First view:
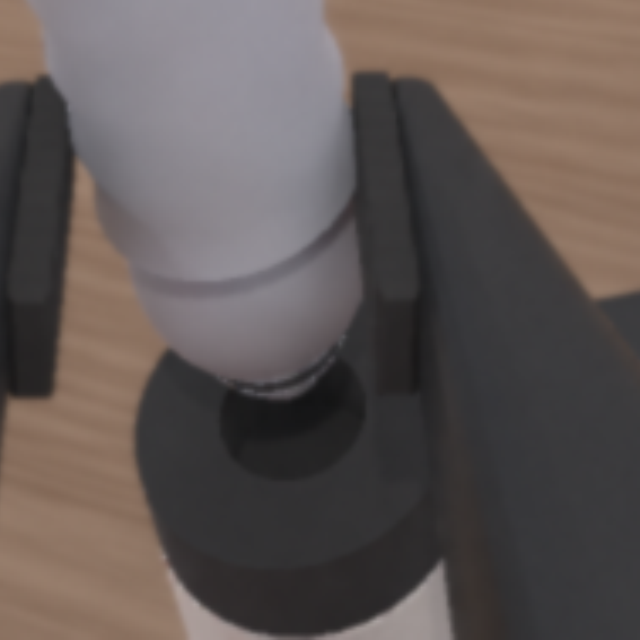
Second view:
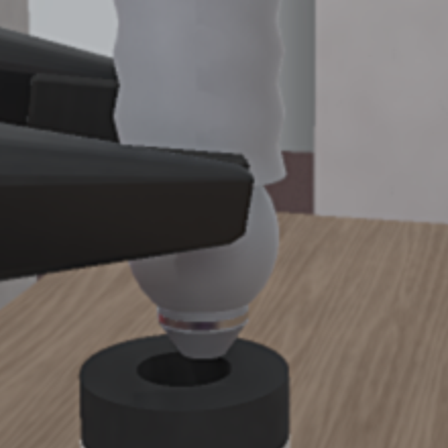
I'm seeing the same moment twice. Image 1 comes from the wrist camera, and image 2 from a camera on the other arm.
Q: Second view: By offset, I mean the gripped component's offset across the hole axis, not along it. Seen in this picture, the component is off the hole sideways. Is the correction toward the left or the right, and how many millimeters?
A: Toward the left, 2 mm
